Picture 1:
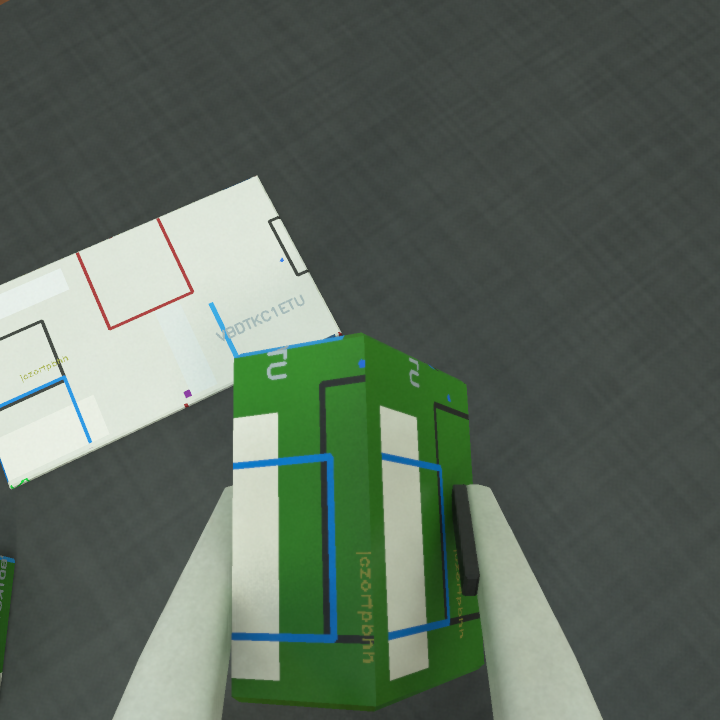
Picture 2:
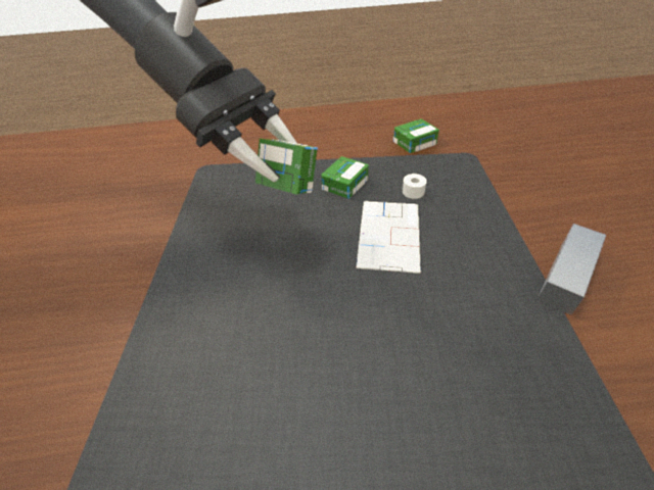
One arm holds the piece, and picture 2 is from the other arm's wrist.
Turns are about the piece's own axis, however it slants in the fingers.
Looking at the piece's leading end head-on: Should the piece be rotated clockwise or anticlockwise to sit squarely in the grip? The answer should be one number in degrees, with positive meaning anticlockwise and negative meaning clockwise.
28
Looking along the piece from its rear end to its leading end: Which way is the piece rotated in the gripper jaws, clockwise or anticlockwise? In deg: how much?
28° anticlockwise
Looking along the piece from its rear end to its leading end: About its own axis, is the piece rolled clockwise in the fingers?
No
